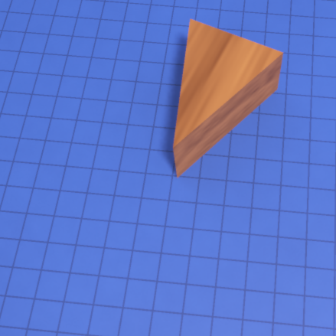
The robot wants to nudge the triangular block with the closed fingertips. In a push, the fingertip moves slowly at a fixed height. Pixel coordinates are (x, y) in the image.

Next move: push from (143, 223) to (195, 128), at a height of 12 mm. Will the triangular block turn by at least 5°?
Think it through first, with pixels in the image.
In the image, it goes mostly up.
The center of mass is at (216, 89).
The push's line passes through the center of mass.
Pushing up, through the center of mass, slides it with almost no turn.
Answer: No.
